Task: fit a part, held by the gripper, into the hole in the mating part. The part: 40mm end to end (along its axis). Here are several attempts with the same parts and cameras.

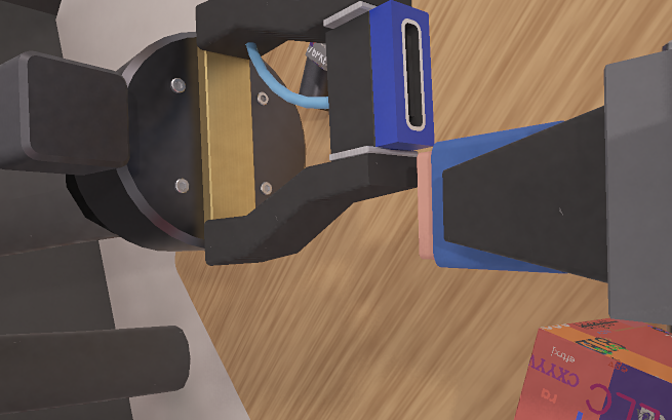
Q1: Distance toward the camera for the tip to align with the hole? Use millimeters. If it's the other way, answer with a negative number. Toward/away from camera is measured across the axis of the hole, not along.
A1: -9.2

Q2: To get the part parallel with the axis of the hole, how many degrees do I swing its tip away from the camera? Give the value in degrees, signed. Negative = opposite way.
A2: -1

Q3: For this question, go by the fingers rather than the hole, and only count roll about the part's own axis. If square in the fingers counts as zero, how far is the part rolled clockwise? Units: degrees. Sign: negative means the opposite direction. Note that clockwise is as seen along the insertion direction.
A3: 0

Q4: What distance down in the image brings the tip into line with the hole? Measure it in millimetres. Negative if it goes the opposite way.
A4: -29.6

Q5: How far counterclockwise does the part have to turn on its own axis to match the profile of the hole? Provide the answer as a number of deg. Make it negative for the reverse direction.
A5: 0

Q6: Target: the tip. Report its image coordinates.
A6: (424, 206)

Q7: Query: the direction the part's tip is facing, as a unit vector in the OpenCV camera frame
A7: [-0.64, 0.01, 0.77]

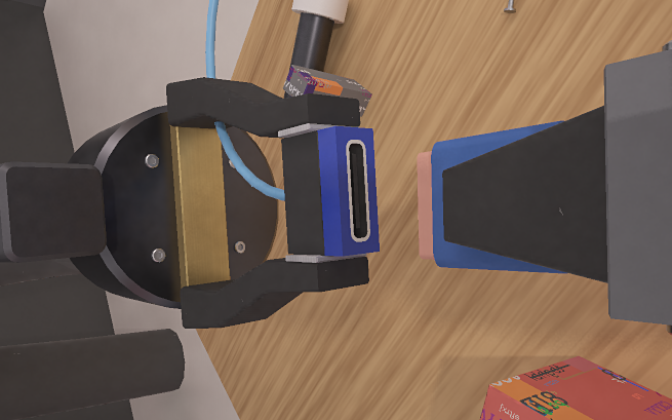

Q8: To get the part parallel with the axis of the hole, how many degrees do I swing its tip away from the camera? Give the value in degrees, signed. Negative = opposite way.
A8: 0

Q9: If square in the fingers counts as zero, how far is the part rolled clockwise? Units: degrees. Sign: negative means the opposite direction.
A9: 0

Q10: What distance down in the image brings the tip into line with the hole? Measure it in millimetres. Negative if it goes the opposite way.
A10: -4.9

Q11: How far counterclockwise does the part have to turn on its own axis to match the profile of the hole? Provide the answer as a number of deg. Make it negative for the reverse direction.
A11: 3

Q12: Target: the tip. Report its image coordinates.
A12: (424, 206)

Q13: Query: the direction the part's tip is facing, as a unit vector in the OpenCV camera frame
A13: [-0.64, 0.01, 0.77]

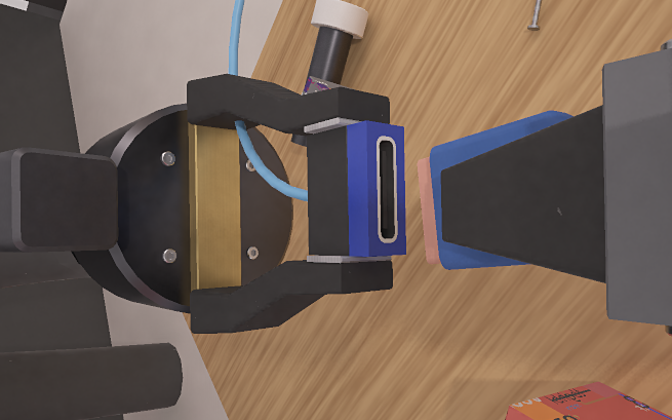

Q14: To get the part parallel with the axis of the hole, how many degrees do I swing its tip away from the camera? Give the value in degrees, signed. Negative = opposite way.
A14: -3

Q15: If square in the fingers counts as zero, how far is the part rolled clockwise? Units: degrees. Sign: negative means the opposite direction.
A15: 0

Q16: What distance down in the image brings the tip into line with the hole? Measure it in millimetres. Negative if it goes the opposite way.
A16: -6.0

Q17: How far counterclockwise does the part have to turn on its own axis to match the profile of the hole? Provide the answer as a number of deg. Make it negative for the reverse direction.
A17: -1

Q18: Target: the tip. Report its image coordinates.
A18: (428, 211)

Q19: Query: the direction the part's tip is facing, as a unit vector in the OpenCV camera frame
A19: [-0.59, 0.11, 0.80]

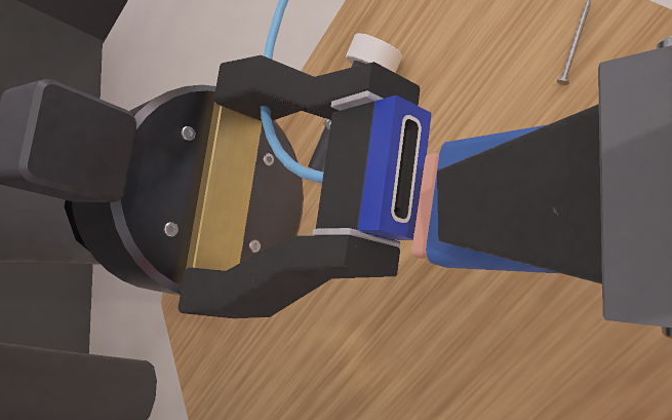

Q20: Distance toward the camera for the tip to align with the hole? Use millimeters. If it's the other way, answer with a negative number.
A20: -3.5

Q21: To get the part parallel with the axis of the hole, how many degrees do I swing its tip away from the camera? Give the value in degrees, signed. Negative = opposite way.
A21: 0

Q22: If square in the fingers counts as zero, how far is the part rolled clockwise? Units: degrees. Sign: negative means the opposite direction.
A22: 14

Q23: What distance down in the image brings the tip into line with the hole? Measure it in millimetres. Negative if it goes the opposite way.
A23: -9.0

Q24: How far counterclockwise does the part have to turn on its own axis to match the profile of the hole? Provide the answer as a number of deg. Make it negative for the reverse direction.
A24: 2

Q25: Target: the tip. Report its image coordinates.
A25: (424, 206)

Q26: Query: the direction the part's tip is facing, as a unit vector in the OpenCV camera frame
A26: [-0.64, 0.01, 0.77]

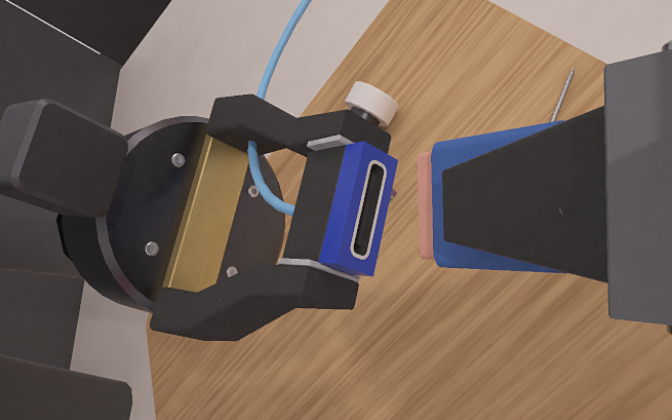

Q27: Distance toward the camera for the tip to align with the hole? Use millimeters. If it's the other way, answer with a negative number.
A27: -2.2

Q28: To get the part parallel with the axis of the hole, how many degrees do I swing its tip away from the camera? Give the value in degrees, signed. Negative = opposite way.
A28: 0

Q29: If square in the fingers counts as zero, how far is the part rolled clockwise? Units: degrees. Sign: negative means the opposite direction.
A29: 0

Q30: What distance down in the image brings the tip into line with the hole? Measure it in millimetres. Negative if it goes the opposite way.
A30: -0.1

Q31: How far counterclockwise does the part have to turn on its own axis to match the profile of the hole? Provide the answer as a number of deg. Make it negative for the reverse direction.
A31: -19

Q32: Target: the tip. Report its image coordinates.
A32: (424, 206)

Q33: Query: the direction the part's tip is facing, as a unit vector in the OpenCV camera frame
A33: [-0.64, 0.01, 0.77]

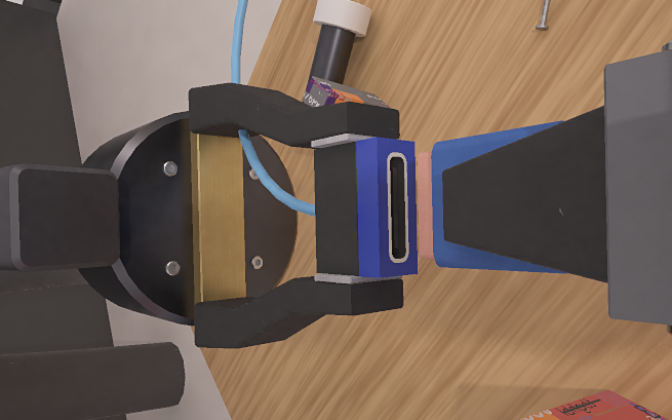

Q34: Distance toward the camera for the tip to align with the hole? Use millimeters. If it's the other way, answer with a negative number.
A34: 0.0

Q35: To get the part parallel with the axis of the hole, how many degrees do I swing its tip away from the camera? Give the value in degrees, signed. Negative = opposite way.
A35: 0

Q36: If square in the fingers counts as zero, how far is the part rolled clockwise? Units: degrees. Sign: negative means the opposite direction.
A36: 0

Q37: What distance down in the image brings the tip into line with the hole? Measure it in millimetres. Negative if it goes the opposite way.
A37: 0.0

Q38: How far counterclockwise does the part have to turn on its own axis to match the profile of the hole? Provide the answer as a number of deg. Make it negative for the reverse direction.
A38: 0

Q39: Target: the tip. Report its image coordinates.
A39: (424, 206)

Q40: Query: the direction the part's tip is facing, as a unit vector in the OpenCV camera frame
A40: [-0.64, 0.01, 0.77]

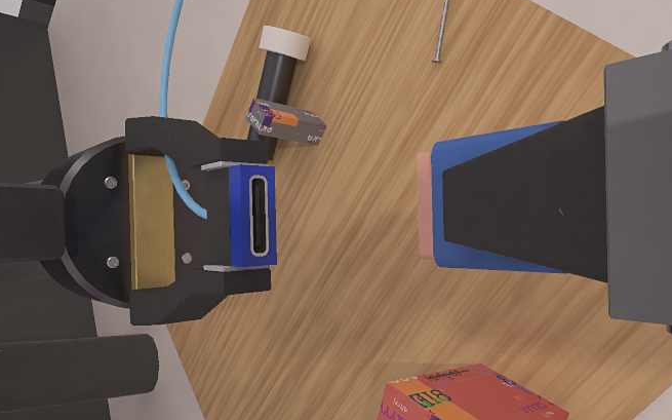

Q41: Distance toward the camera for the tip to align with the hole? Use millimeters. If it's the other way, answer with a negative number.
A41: 0.0

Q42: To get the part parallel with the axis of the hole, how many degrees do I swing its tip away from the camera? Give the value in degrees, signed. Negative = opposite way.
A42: 0

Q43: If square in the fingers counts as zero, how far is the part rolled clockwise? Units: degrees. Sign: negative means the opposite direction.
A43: 0

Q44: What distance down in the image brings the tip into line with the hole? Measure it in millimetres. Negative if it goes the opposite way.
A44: 0.0

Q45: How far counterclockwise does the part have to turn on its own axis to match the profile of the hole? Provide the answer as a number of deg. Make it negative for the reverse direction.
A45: 0

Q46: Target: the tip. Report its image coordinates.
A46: (424, 206)

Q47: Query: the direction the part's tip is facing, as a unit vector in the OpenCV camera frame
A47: [-0.64, 0.01, 0.77]

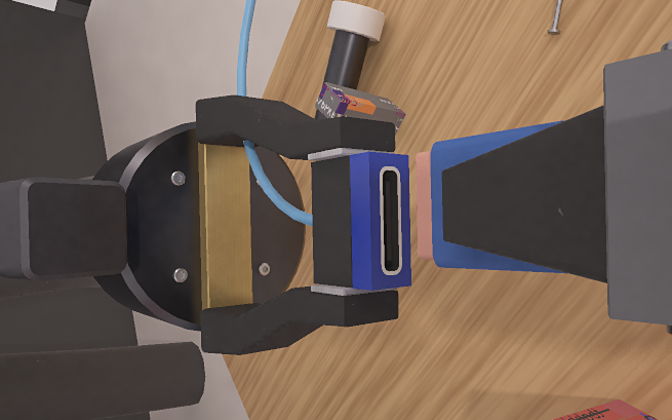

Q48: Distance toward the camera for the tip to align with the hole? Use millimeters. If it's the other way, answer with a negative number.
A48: 0.2

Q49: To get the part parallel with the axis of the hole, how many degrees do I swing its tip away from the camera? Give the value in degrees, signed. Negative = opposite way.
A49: 4

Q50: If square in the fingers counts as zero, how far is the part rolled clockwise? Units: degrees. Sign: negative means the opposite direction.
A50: 0

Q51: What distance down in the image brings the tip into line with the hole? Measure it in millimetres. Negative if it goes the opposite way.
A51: 3.1

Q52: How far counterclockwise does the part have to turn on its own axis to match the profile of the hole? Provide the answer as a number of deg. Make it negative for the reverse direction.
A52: 0

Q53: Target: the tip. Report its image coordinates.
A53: (422, 206)

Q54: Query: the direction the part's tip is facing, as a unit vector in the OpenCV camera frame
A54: [-0.65, 0.01, 0.76]
